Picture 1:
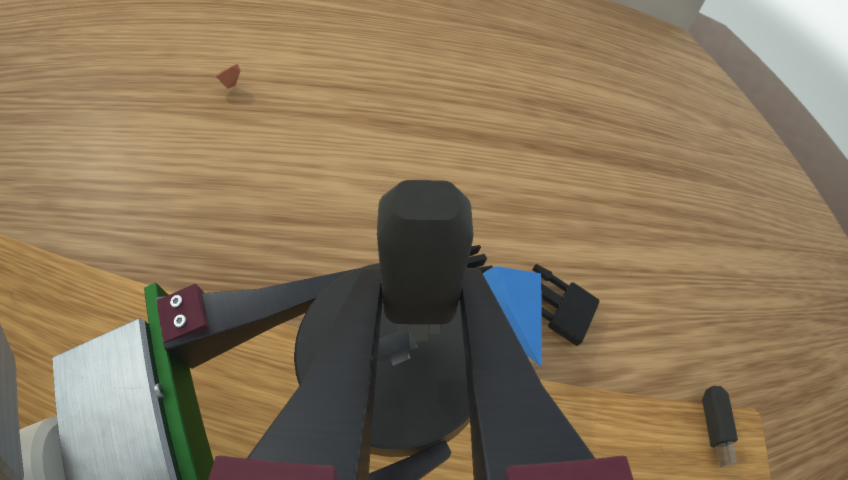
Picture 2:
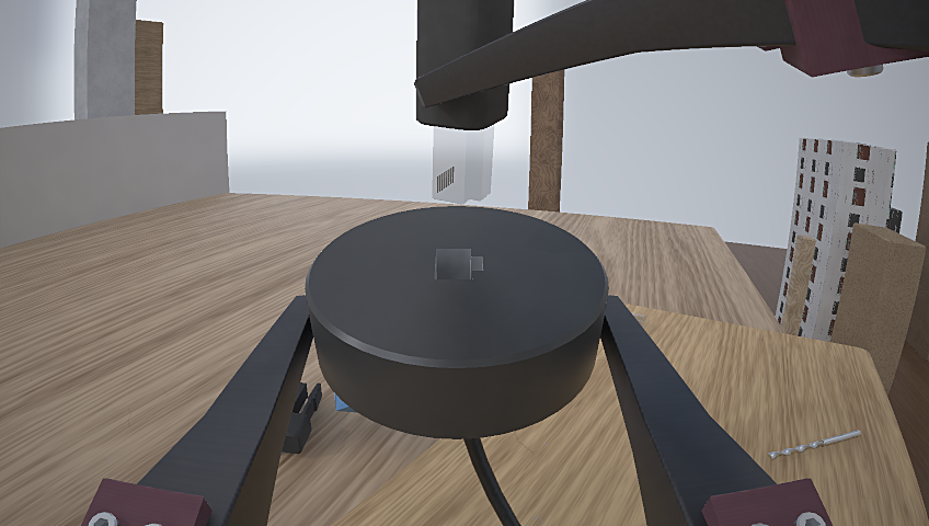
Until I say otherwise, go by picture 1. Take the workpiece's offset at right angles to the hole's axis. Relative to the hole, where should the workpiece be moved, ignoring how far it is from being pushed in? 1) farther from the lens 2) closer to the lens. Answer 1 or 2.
2

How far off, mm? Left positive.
-7 mm

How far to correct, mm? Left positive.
7 mm

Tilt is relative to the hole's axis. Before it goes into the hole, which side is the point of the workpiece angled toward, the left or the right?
It's angled toward the left.

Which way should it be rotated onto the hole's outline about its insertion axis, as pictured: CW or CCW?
CCW
